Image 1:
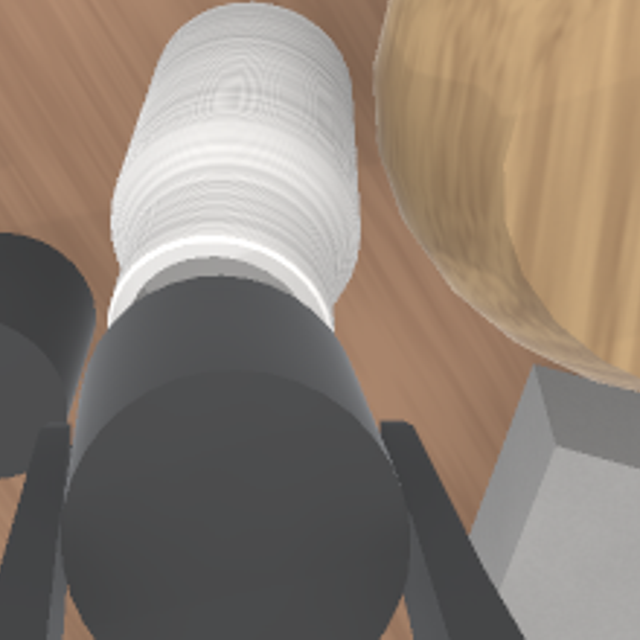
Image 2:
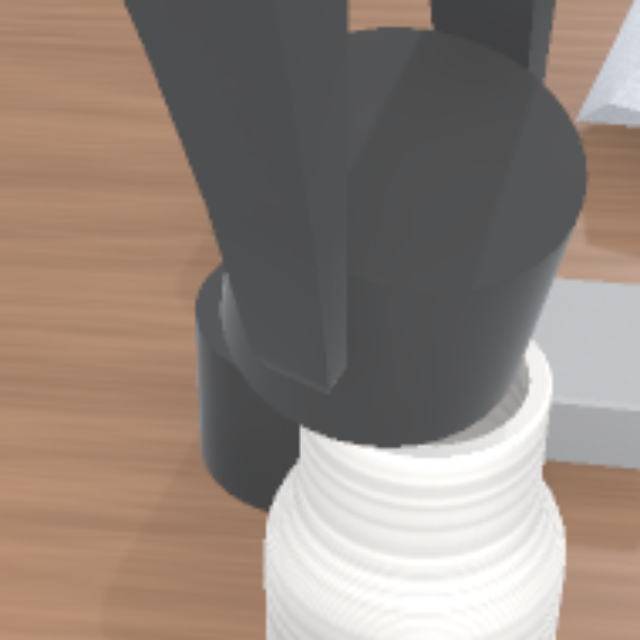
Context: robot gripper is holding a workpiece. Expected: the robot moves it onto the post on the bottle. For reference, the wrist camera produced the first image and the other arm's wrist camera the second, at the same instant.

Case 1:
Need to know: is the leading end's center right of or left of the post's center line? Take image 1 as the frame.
Right

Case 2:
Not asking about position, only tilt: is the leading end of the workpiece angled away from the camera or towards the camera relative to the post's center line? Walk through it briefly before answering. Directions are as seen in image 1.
Leading end at (219, 413)
20 mm back along its center line: (232, 522)
If it were straight, that would be at (199, 574)
The difference has a component of 50.1 px towards the camera
At about 10.06 px/mm, that's 50.1 / 10.06 = 5.0 mm
Its back end leans asin(5.0 / 20) = 14° that way, so its leading end points away from the camera
Answer: Away

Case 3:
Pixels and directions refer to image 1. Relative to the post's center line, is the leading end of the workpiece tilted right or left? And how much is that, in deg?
Left, 6 degrees

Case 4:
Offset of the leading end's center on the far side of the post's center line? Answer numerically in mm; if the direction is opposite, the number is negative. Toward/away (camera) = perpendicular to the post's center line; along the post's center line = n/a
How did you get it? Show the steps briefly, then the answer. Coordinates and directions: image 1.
Image 1: leading end at (219, 413), post at (218, 339)
Image 2: leading end at (372, 319), post at (425, 373)
Let g be the gap along the axis, d the offset away from image 1's camera, and s the offset to the right in image 1
s ≈ 1.0 mm
In image 1 it looks 6.7 mm out along the axis: 0.57 g + 0.82 d - 0.01 s = 6.7
In image 2 it looks -4.9 mm across the axis (right is positive): -0.81 d - 0.59 s = -4.9
Solving: g = 4.1 mm, d = 5.3 mm
Answer: 5.3
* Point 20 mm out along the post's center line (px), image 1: (199, 482)
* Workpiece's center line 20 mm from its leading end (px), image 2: (411, 176)
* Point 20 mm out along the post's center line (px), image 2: (437, 193)
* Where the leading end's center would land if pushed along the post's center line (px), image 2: (371, 352)
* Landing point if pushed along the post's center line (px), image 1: (222, 387)
